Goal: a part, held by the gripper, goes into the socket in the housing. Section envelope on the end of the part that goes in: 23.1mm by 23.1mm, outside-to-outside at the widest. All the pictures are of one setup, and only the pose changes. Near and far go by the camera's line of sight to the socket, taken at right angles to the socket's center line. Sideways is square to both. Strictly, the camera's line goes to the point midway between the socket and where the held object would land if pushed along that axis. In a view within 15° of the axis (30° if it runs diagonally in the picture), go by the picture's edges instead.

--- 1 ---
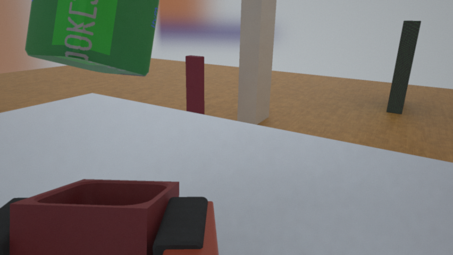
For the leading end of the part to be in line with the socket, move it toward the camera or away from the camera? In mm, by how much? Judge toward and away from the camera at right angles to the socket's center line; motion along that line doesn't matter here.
Toward, 3 mm

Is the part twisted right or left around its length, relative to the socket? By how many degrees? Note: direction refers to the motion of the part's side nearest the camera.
Left, 27.8°

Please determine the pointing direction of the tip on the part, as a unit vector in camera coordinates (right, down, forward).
[-0.15, 0.99, 0.02]

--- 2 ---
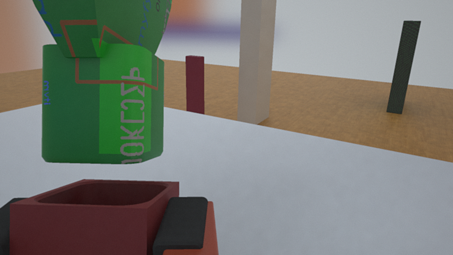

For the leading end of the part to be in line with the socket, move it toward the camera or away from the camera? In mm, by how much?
0 mm

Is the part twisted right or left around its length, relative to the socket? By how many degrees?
0.0°

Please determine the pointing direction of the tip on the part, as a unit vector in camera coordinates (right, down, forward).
[-0.01, 1.00, 0.00]

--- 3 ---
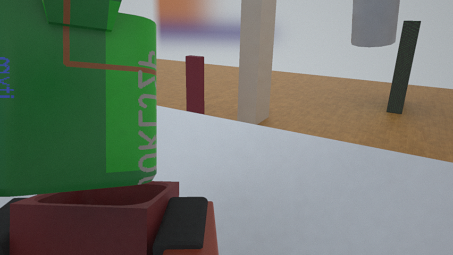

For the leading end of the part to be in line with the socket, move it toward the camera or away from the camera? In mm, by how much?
Away, 25 mm

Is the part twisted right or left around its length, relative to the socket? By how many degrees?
Right, 33.0°

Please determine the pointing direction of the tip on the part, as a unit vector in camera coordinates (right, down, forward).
[0.00, 1.00, 0.00]
